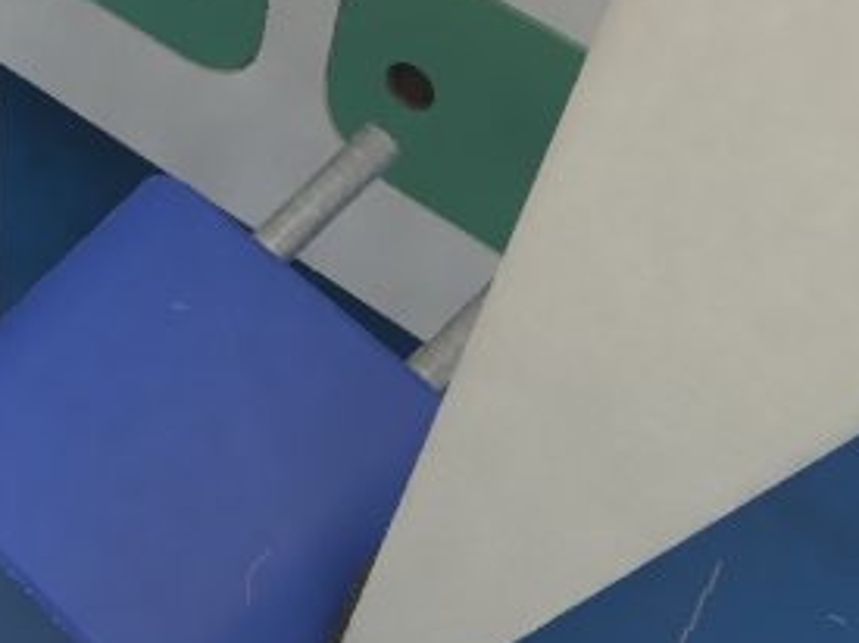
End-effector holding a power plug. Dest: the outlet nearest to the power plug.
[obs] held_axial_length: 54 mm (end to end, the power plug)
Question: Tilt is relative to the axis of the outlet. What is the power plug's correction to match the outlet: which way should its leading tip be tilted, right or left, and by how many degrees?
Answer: Left, 3 degrees
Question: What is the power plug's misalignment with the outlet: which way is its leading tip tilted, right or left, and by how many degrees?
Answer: Right, 3 degrees
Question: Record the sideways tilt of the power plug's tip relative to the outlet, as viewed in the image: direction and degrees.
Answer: Right, 3°
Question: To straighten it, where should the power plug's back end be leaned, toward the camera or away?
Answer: It should be leaned toward the camera.
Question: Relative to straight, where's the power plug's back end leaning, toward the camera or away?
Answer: It's leaning away from the camera.
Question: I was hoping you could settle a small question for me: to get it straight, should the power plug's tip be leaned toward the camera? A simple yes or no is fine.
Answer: No
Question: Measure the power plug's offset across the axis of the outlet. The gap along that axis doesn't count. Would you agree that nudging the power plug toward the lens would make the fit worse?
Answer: Yes
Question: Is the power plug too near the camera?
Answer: Yes
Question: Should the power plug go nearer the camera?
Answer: No
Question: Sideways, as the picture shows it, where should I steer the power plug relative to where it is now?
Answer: Further left
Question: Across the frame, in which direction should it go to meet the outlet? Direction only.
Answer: left
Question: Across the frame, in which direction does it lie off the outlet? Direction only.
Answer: right
